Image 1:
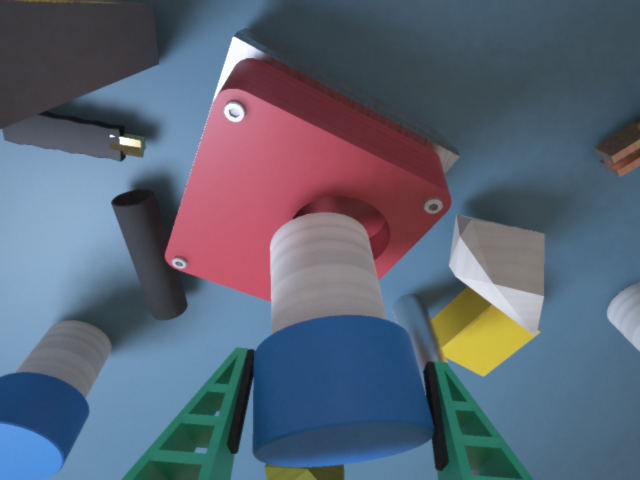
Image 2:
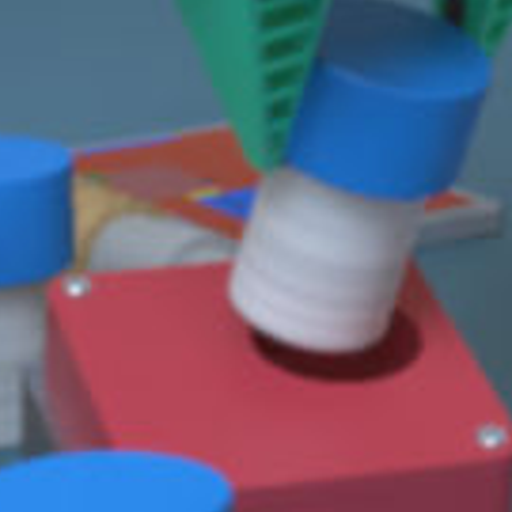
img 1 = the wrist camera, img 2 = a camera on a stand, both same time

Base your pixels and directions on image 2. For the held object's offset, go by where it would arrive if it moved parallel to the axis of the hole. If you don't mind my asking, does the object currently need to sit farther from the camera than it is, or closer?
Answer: farther

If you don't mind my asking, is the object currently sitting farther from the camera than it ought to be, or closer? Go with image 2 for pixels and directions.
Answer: closer

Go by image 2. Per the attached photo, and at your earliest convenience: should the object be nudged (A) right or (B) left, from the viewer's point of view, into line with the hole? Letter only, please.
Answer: A

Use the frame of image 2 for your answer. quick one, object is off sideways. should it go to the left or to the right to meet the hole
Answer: to the right

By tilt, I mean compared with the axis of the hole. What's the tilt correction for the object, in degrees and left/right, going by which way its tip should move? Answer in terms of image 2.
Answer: 11° right

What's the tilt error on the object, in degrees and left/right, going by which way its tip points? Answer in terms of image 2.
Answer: 11° left

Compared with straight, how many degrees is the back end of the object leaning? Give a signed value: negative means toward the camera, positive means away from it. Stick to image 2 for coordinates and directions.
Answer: +2°

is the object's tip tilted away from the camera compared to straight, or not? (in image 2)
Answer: no
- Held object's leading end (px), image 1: [319, 242]
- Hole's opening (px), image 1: [339, 236]
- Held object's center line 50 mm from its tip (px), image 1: [341, 421]
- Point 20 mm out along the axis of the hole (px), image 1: [336, 286]
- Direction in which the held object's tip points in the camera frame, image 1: [-0.10, -0.77, 0.63]
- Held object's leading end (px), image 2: [305, 311]
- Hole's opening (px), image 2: [336, 337]
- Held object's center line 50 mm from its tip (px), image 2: [381, 68]
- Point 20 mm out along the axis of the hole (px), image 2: [345, 240]
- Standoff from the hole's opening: 6.1 mm
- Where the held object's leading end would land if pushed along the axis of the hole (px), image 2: [303, 341]
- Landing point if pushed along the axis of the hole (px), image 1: [320, 229]

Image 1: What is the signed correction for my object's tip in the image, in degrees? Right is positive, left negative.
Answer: 10°

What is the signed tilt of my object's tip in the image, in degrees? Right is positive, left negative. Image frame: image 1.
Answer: -10°
